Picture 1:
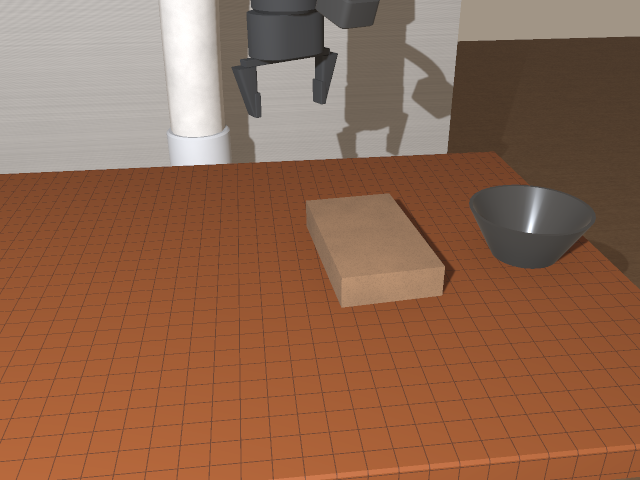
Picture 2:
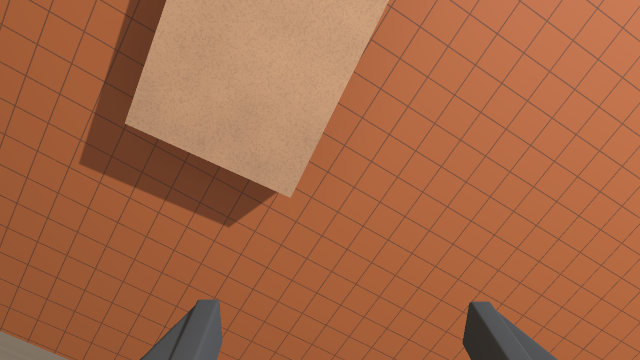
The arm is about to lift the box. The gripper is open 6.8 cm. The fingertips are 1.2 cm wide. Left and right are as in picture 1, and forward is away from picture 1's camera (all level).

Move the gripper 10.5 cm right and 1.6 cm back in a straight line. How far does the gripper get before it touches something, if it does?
All the way
